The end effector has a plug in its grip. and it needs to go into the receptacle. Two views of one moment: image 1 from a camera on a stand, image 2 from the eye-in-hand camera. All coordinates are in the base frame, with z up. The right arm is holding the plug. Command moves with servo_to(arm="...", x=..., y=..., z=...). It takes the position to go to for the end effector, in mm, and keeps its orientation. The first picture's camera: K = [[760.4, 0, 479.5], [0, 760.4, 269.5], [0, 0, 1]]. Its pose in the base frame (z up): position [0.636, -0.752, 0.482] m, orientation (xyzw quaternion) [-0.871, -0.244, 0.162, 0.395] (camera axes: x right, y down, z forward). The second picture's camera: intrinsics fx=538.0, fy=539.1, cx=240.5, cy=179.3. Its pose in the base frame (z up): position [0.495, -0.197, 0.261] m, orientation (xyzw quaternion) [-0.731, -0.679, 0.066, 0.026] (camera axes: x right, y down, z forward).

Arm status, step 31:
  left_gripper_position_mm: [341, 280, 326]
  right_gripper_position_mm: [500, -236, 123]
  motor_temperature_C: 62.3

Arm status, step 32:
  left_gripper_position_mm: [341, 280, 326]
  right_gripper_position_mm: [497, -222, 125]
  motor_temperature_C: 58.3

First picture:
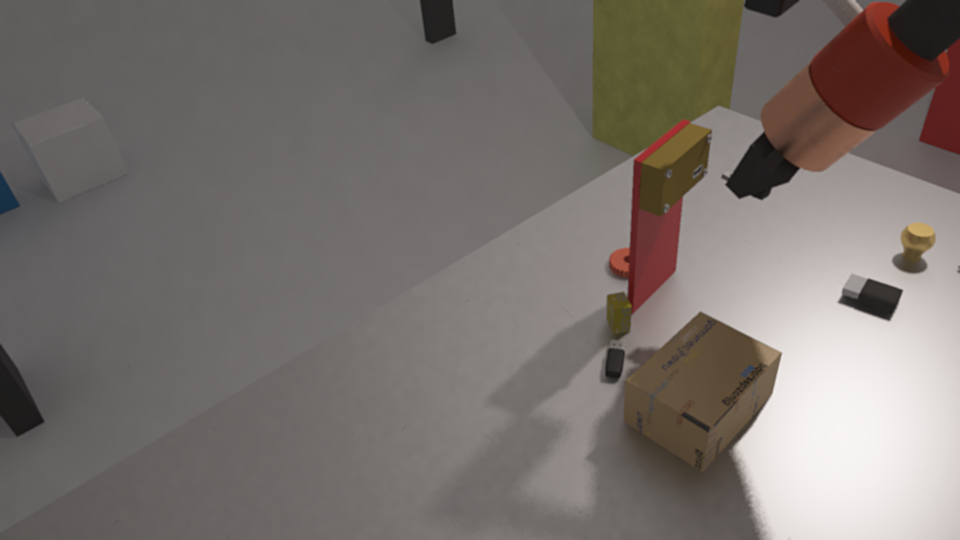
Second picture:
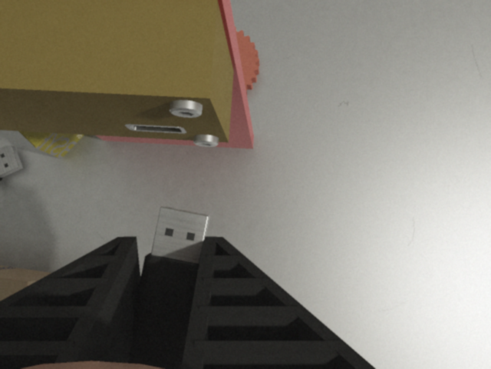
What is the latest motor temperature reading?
58.3 C
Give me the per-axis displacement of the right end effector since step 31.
[-3, 14, 2]
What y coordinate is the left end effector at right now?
280
